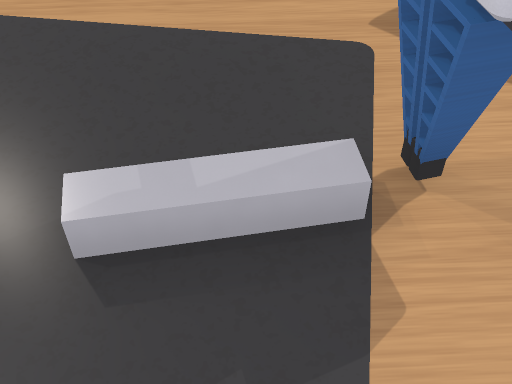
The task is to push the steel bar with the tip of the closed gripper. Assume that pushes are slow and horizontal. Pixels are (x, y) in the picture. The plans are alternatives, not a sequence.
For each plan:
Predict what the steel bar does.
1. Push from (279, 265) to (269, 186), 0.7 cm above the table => It slides, and turns counterclockwise by about 25° (seen from above).
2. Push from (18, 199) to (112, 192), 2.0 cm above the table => It slides along with almost no turn.
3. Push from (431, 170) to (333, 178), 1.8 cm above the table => It slides along with almost no turn.
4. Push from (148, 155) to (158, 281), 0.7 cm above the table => It slides, and turns counterclockwise by about 45° (seen from above).
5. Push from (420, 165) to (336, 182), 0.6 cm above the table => It slides along with almost no turn.
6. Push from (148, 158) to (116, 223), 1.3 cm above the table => It slides, and turns counterclockwise by about 25° (seen from above).
